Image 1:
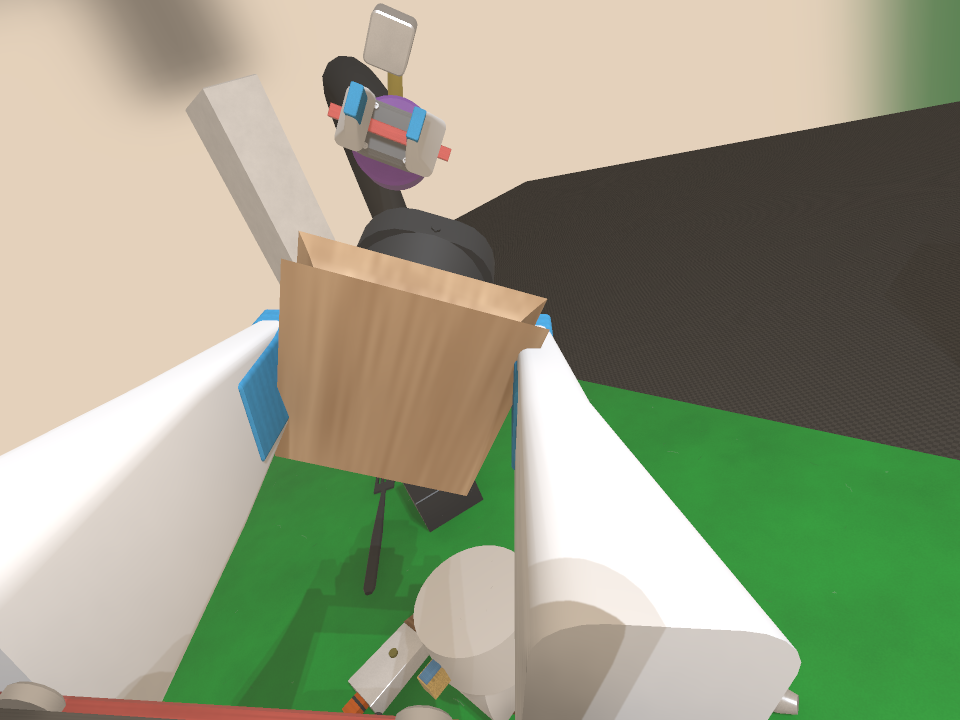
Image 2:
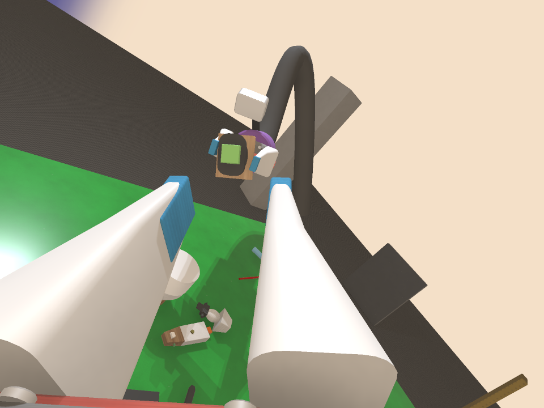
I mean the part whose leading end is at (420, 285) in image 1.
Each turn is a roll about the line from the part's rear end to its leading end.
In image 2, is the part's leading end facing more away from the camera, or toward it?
toward
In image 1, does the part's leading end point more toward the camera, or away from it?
away
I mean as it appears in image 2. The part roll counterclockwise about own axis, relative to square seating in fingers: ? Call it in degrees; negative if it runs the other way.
17.1
